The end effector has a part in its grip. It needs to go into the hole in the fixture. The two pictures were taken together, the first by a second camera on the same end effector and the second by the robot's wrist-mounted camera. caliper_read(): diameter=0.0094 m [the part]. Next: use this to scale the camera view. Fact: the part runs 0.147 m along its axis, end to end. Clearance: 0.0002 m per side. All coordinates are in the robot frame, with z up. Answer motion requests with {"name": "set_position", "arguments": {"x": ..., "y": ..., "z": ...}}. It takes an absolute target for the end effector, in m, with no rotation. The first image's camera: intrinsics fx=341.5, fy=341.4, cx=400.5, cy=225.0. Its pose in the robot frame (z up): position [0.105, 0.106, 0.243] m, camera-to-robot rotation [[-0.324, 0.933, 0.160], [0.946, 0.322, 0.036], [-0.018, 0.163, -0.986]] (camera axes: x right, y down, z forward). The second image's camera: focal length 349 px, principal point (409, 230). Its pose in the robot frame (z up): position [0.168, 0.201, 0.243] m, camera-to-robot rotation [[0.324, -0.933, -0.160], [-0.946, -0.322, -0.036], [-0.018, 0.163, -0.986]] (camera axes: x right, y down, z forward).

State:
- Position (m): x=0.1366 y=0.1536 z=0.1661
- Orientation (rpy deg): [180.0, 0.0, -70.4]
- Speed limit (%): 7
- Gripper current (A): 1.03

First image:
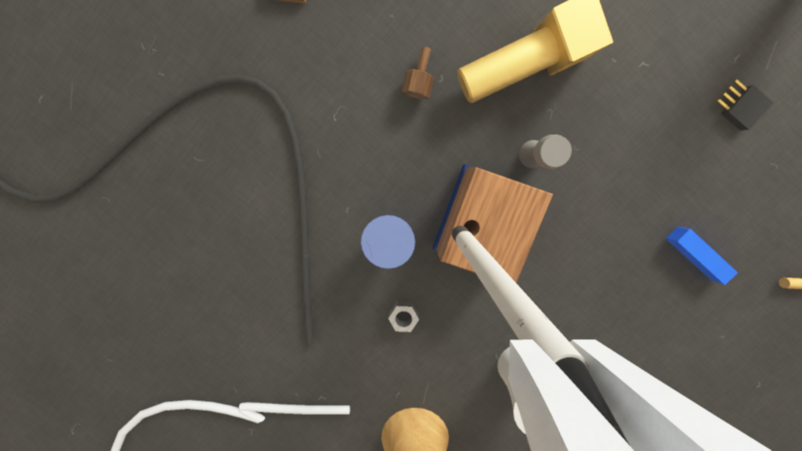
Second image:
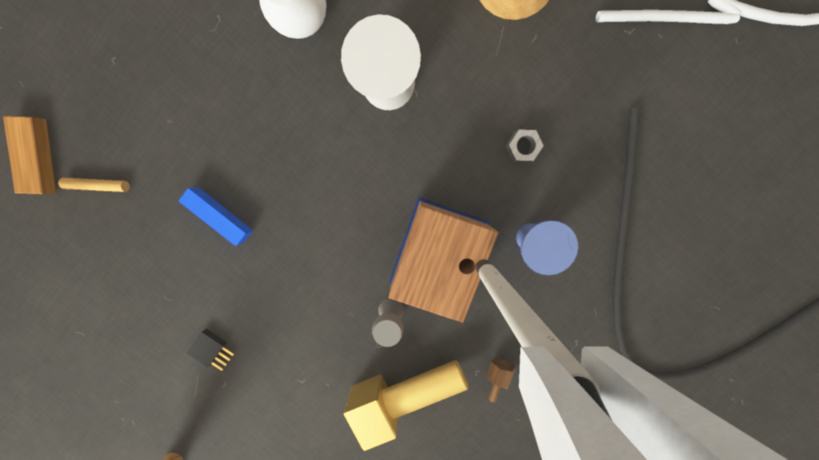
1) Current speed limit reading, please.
7%
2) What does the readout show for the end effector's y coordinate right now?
0.1536 m
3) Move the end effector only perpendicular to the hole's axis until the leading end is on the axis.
{"name": "set_position", "arguments": {"x": 0.1322, "y": 0.1608, "z": 0.1661}}
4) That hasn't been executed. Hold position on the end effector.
{"name": "set_position", "arguments": {"x": 0.1366, "y": 0.1536, "z": 0.1661}}
